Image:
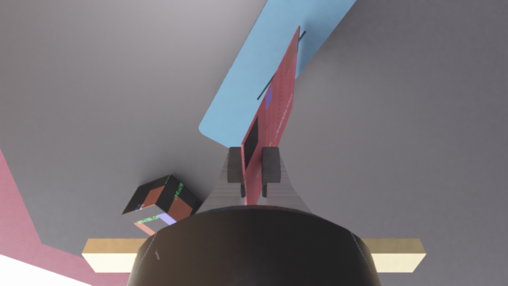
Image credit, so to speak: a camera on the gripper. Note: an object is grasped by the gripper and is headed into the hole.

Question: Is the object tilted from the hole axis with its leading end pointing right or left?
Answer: right
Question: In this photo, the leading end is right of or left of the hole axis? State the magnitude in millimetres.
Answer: right, 9.4 mm
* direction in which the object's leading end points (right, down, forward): [0.31, -0.70, 0.65]
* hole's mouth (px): (278, 69)
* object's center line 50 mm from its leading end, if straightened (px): (282, 128)
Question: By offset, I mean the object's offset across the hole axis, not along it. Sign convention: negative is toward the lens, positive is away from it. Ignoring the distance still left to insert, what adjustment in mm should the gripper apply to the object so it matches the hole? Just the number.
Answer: 3.2
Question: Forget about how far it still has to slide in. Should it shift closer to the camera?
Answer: No
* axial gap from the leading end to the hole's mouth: 3.5 mm
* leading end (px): (295, 71)
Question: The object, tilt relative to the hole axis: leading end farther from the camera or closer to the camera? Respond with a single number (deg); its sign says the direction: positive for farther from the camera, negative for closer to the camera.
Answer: -4
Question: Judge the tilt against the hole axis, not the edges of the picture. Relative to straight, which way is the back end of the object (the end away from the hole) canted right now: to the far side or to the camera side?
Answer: Far side
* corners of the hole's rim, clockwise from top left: (303, 32), (305, 33), (259, 99), (257, 98)
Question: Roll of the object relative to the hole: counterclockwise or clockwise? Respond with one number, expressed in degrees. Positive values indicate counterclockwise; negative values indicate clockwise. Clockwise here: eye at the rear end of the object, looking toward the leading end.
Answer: 28
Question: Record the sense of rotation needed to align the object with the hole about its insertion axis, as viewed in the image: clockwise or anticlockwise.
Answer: clockwise
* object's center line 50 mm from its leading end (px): (270, 130)
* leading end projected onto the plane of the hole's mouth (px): (295, 68)
